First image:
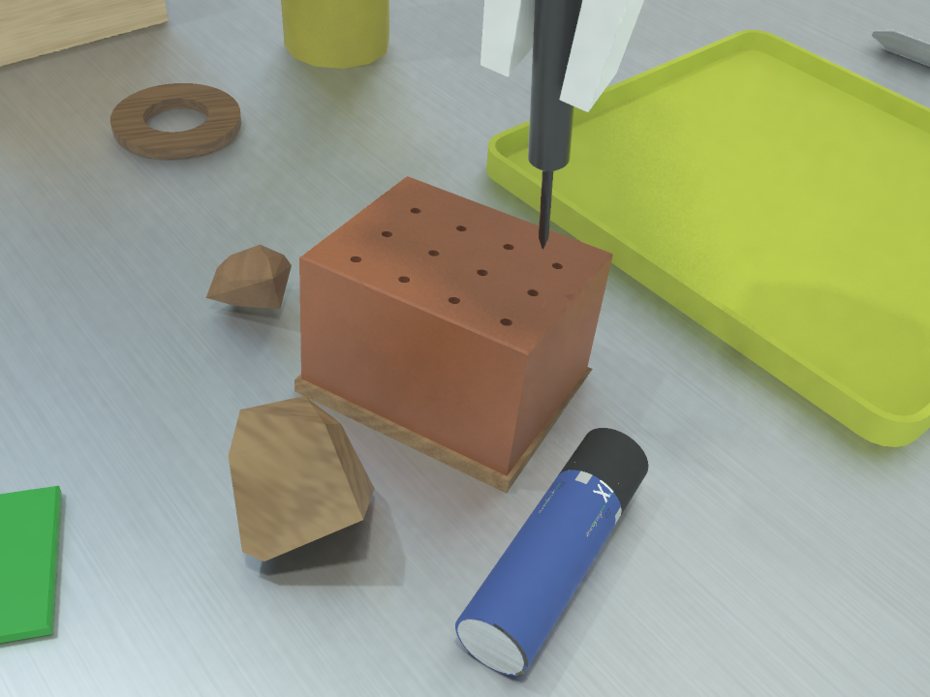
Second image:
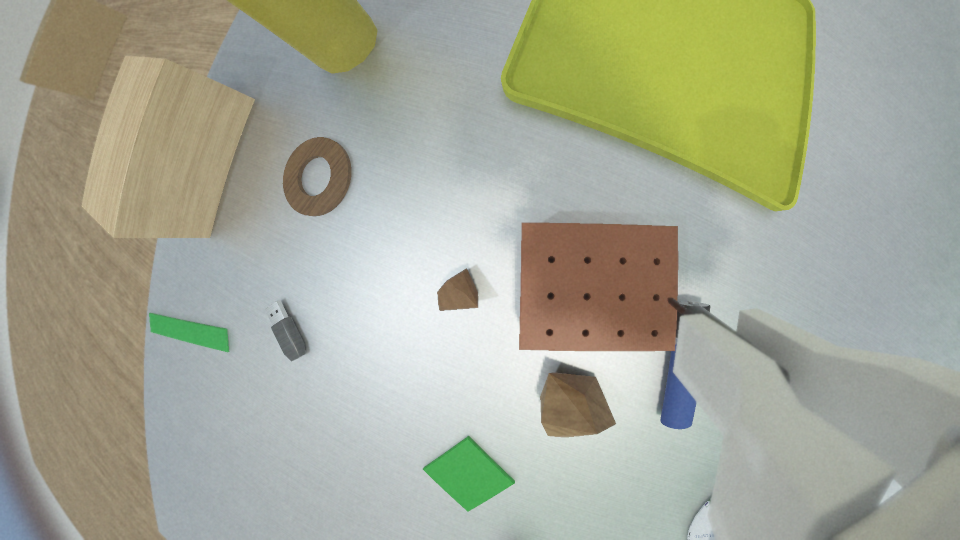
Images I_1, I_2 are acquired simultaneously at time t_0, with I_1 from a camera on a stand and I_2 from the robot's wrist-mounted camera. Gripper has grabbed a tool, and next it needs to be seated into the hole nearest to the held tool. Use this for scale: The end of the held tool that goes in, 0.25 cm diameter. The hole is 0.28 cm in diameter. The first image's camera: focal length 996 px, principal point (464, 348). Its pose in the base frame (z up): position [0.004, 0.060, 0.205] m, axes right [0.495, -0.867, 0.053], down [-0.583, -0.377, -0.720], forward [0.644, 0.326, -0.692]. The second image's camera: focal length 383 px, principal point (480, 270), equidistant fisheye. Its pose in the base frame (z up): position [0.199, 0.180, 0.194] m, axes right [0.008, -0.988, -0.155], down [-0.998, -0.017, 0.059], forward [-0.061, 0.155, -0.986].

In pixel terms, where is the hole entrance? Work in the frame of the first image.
(533, 292)
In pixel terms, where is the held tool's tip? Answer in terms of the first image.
(542, 248)
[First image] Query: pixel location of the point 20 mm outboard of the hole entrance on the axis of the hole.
(544, 224)
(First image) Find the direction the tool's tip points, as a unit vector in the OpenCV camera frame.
[0.01, 0.65, 0.76]
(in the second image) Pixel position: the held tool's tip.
(667, 298)
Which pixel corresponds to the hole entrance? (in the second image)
(656, 297)
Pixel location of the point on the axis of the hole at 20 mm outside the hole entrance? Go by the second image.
(672, 300)
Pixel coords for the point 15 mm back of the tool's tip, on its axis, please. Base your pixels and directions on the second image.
(681, 309)
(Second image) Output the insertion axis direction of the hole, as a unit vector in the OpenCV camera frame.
[0.15, 0.02, 0.99]
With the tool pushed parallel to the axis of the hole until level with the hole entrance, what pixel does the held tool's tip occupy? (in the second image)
(657, 296)
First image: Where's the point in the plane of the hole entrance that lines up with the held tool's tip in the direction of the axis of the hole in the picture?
(535, 292)
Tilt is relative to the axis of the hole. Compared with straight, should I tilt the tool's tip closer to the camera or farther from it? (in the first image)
Closer to the camera.
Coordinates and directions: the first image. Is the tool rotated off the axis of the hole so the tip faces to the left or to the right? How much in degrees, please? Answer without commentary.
4° right
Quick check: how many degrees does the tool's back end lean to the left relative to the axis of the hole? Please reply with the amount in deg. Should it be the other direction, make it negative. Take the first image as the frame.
+4
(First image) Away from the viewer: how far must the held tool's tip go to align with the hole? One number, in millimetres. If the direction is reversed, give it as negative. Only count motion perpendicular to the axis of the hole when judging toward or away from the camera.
-0.2
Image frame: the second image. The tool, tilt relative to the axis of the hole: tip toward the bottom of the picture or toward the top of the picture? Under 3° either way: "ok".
up
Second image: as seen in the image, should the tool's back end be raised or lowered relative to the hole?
it should be raised.
